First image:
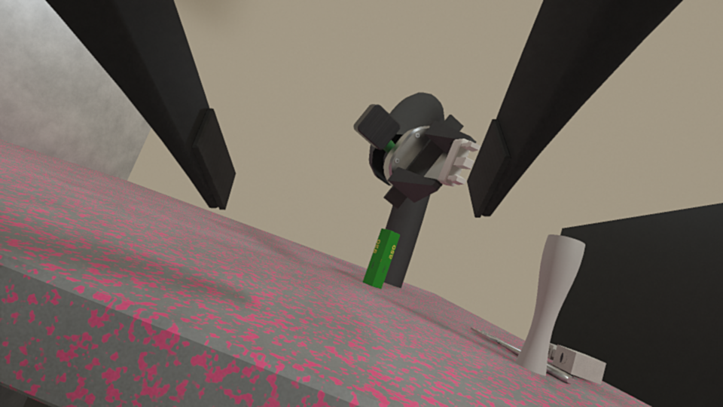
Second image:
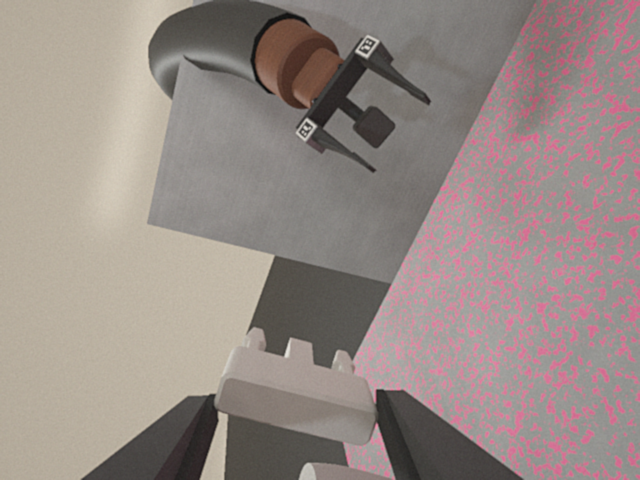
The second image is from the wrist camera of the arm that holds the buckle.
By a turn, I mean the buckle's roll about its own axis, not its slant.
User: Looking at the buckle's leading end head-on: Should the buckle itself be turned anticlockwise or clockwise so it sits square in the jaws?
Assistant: clockwise
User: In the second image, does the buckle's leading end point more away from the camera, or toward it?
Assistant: away
